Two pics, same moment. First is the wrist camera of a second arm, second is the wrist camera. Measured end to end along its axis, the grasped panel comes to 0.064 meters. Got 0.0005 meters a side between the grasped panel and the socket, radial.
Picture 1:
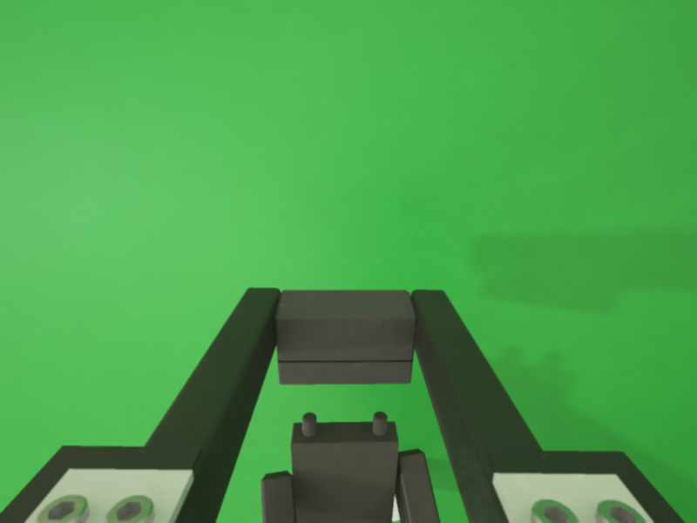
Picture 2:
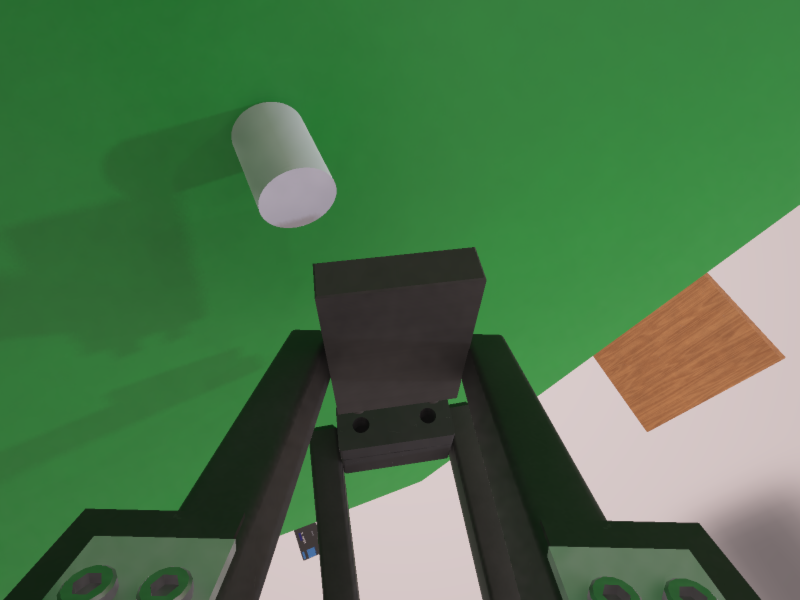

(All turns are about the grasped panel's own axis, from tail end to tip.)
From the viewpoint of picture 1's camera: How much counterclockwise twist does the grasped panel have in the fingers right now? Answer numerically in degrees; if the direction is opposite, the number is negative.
-10.0
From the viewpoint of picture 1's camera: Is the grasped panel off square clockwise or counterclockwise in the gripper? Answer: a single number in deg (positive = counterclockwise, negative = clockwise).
-10.0
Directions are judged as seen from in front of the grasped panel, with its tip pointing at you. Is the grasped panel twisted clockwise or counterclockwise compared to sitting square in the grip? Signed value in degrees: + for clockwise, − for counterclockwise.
+10.0
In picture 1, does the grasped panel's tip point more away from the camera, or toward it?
Toward
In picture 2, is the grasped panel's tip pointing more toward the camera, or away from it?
Away
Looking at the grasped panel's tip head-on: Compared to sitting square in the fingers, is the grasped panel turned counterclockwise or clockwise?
Clockwise
